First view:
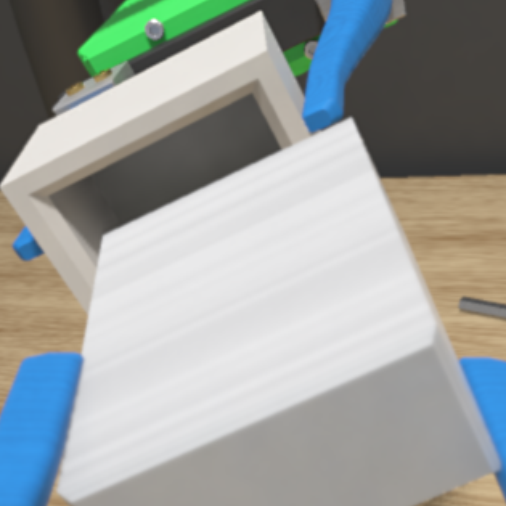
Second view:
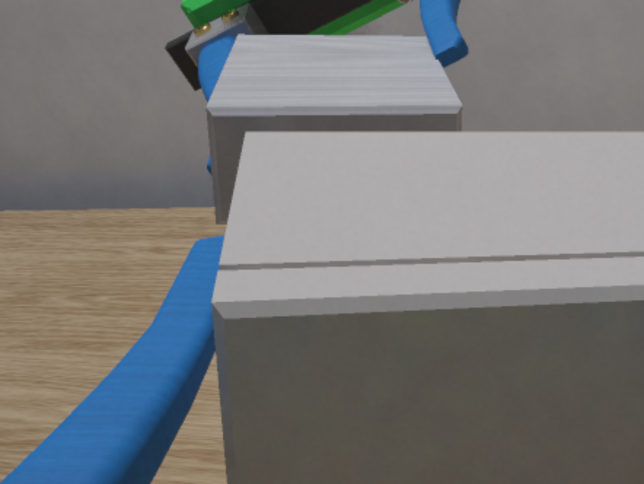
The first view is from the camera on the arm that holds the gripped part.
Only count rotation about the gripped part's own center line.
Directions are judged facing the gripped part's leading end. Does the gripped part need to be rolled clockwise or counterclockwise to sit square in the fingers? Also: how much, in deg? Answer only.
28 degrees counterclockwise

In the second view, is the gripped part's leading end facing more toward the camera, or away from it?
Toward
